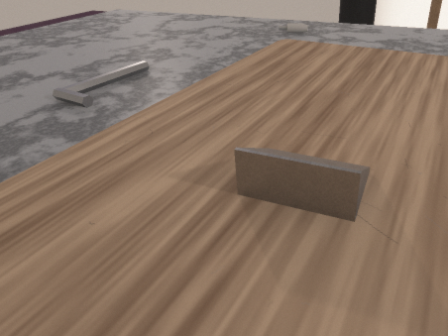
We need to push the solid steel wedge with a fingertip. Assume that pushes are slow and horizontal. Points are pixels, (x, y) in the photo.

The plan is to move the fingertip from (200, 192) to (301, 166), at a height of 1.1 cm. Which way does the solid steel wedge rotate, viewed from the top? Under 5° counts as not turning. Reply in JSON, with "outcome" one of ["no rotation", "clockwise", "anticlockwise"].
{"outcome": "clockwise"}
